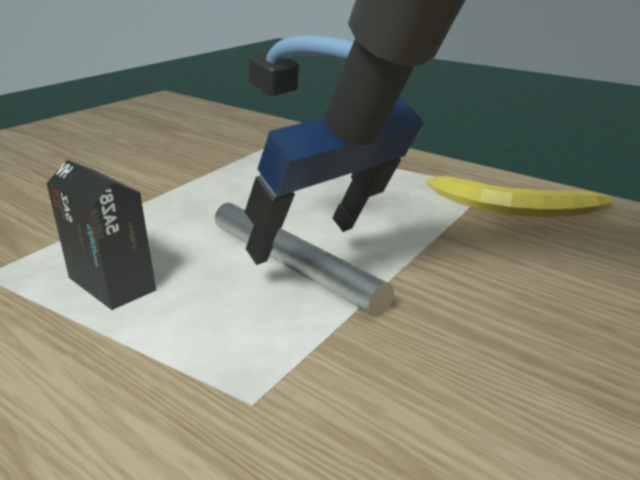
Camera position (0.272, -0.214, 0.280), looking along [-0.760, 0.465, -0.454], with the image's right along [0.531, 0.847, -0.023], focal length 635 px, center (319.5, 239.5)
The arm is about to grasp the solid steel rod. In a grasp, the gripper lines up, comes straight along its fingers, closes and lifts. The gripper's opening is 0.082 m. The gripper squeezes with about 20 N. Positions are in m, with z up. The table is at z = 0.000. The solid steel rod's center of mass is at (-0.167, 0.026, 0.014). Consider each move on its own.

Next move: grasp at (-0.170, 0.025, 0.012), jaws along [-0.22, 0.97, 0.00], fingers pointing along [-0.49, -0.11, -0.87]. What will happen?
It's held firmly, and lifts cleanly.

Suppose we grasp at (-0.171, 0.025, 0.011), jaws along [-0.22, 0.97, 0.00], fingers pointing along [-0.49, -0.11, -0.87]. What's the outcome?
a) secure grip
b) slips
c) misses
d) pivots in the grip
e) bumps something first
a

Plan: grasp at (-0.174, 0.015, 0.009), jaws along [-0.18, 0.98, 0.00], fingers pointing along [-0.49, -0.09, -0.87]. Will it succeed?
Yes.
